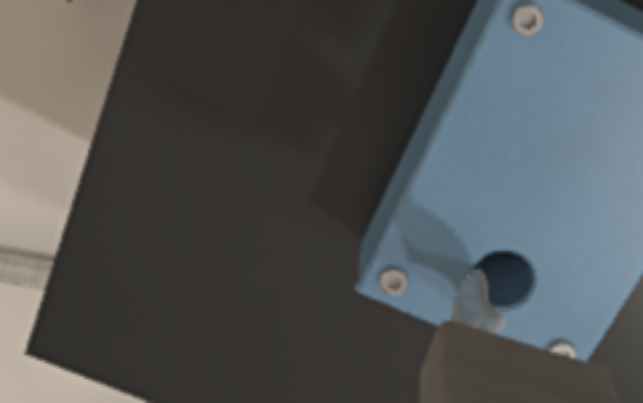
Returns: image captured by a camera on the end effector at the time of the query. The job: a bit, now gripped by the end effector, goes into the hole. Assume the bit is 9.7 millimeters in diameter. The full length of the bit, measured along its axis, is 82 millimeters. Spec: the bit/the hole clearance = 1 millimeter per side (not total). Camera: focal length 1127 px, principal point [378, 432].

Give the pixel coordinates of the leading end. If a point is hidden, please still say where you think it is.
[475, 293]
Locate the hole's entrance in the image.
[502, 280]
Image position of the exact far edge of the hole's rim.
[504, 308]
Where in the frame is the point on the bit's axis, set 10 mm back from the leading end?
[478, 314]
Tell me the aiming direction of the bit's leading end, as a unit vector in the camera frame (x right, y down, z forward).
[0.02, -0.48, 0.88]
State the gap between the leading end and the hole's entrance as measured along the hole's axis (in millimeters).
1 mm
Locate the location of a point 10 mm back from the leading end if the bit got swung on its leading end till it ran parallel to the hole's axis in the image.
[476, 318]
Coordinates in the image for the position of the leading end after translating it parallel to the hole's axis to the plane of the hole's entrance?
[474, 290]
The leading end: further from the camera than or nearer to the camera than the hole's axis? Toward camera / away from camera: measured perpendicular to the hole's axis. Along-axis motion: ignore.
further
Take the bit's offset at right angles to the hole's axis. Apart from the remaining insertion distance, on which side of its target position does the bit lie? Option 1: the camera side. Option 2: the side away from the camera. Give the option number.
2
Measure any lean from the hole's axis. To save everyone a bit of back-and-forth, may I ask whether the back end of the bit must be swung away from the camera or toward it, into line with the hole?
Away
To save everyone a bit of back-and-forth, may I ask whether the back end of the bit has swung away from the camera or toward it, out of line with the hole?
Toward
